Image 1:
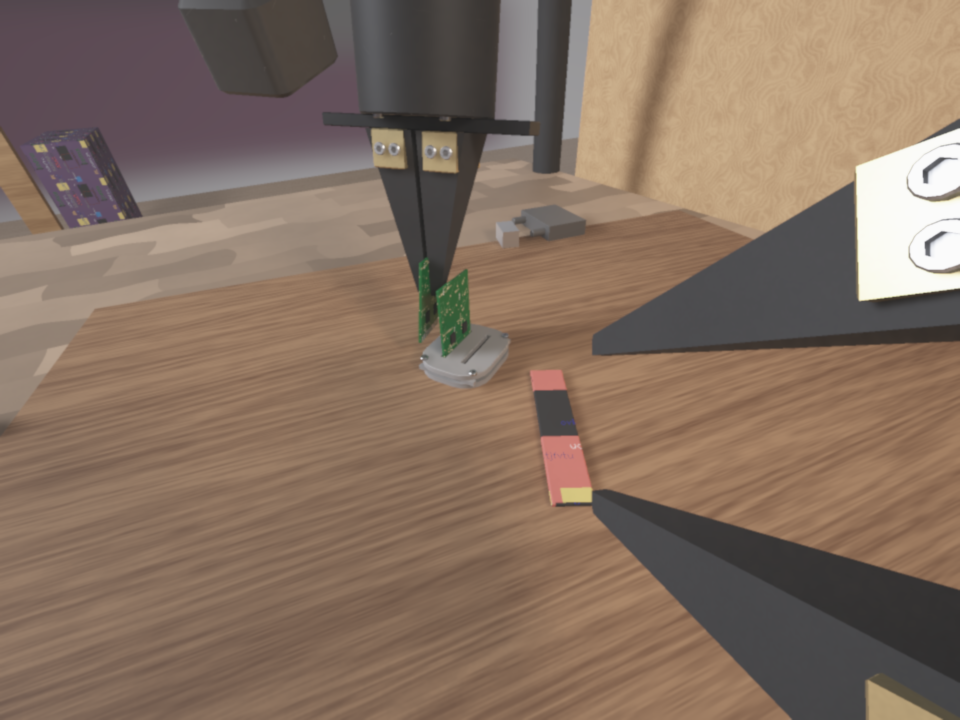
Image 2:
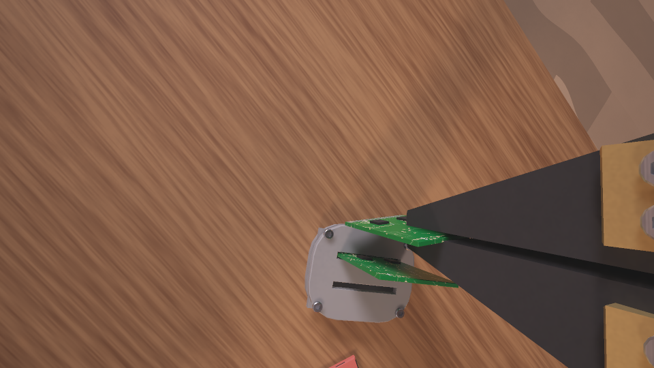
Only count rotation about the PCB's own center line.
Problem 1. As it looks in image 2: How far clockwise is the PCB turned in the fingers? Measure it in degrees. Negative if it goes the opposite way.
-5

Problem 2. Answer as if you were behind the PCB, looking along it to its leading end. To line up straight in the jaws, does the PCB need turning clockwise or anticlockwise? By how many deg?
clockwise, 5 degrees
